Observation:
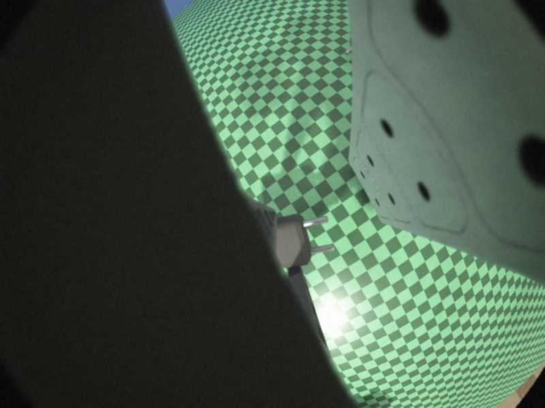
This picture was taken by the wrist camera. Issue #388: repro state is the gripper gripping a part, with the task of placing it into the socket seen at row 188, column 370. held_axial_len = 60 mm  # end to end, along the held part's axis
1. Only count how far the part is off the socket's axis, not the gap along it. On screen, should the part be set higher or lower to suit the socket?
higher
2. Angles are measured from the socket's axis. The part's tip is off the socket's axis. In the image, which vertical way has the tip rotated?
Down
